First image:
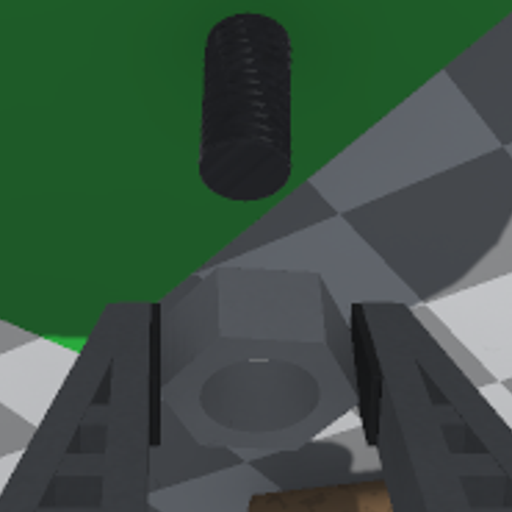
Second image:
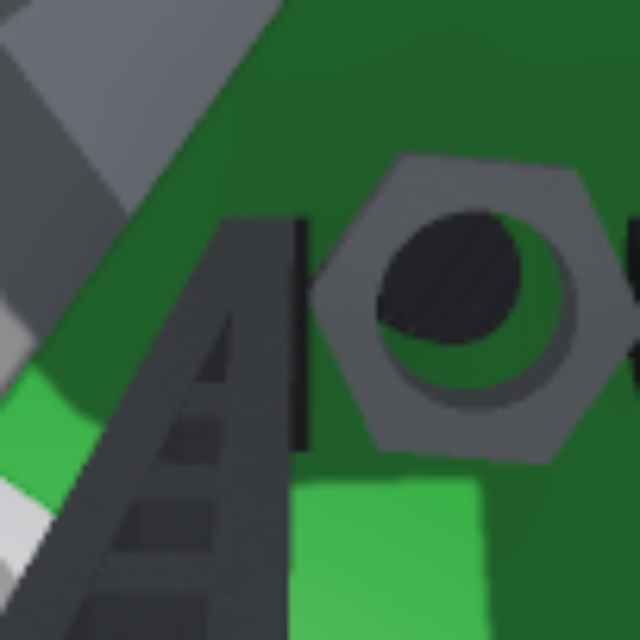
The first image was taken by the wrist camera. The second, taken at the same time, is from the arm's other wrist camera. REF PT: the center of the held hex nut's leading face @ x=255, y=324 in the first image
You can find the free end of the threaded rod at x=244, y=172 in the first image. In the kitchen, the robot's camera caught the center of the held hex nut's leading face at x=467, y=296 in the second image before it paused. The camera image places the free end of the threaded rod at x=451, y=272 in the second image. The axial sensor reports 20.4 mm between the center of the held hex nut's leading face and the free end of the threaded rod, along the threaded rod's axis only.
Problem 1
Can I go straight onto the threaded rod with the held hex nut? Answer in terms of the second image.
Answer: Not yet. Tilt the held hex nut's rear end 3° right and 5° up in the image, pivoting on its leading end. Move the held hex nut 1.4 mm right and 1.3 mm up in the image. Then push it straight on.
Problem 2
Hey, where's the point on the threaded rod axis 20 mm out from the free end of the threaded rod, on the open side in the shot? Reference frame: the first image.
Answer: x=239, y=328
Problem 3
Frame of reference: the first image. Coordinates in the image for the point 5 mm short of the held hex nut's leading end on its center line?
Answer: x=258, y=366
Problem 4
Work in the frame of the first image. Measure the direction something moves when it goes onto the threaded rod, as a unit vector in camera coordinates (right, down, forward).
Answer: [0.06, -0.79, 0.62]
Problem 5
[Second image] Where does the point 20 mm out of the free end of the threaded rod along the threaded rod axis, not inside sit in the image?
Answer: x=491, y=274
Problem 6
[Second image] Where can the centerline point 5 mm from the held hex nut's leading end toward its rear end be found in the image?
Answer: x=473, y=304
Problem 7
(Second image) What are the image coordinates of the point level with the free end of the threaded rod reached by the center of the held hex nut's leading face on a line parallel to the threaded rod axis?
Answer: x=430, y=291
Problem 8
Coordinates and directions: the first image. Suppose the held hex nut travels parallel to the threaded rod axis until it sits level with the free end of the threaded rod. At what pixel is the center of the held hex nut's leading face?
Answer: x=258, y=165
